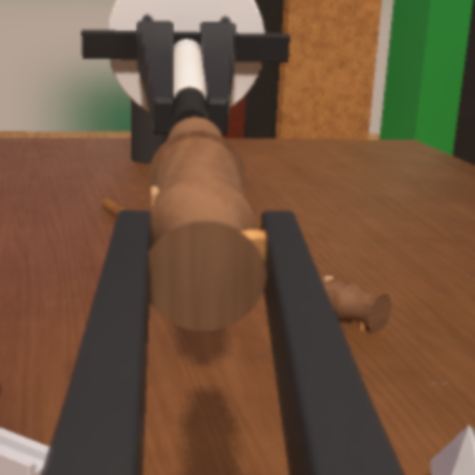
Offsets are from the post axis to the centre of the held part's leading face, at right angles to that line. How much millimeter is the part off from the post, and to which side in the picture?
0.8 mm to the right
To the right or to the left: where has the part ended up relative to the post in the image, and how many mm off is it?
To the right, 0.8 mm
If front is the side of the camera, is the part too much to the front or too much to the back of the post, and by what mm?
Too much to the front, 5.1 mm.
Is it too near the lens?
Yes
